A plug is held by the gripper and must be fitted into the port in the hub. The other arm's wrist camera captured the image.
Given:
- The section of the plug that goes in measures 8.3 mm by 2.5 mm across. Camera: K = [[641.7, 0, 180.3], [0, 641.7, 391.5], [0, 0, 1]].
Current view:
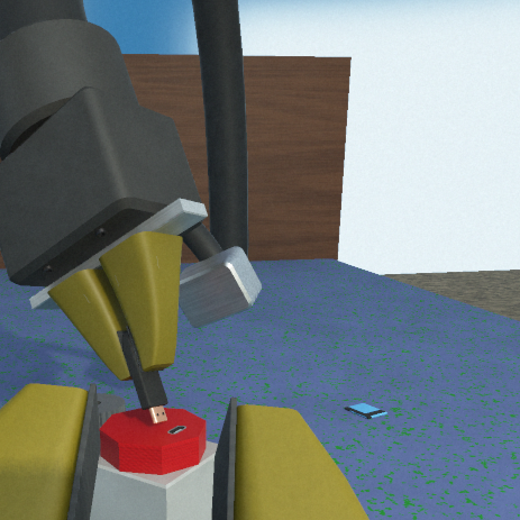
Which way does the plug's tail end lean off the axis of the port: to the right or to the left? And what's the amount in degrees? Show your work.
Lower end at [160, 422]
20 mm back along its center line: [146, 377]
If it were straight, that would be at [159, 377]
The difference has a component of 13.7 px to the left
At about 2.39 px/mm, that's 13.7 / 2.39 = 5.7 mm
Its tail end leans asin(5.7 / 20) = 17° that way, so its lower end points to the right
Final answer: 17° left
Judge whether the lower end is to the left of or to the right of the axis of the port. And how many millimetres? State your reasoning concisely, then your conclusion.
Lower end at [160, 422], port at [177, 429]
Gap along the axis ≈ 2.7 mm
Pushed straight in, it lands at [160, 428]
Its miss has a component of 16.1 px to the left
Scale that way ≈ 2.37 px/mm
Offset = 16.1 / 2.37 = 6.8 mm
Final answer: 6.8 mm left
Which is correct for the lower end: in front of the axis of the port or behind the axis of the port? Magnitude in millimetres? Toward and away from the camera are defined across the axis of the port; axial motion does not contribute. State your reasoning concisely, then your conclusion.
Lower end at [160, 422], port at [177, 429]
Gap along the axis ≈ 2.7 mm
Pushed straight in, it lands at [160, 428]
Its miss has a component of 1.7 px away from the viewer
Scale that way ≈ 0.9 px/mm
Offset = 1.7 / 0.9 = 1.9 mm
Final answer: 1.9 mm behind
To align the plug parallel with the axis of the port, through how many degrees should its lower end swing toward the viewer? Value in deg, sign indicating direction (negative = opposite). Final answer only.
-26
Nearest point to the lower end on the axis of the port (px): [176, 423]
